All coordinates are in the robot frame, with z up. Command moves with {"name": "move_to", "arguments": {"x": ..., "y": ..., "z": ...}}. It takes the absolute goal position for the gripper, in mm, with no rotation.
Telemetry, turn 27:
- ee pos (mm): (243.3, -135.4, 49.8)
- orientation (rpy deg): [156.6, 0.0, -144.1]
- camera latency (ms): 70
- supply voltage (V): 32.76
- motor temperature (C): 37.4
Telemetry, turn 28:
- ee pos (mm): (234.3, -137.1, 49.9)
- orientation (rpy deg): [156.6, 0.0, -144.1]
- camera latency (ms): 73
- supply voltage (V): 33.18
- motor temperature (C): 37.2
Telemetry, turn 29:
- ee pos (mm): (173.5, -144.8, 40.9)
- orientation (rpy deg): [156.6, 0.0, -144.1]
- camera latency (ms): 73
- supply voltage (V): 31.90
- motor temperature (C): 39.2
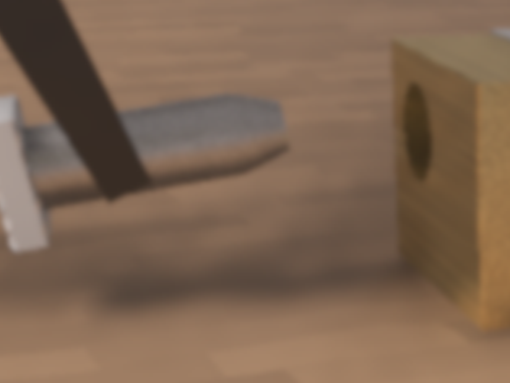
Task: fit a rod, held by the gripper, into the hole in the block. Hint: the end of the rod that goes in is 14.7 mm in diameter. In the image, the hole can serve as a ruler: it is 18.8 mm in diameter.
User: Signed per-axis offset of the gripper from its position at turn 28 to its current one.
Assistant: (-60.8, -7.7, -9.0)
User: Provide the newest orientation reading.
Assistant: [156.6, 0.0, -144.1]
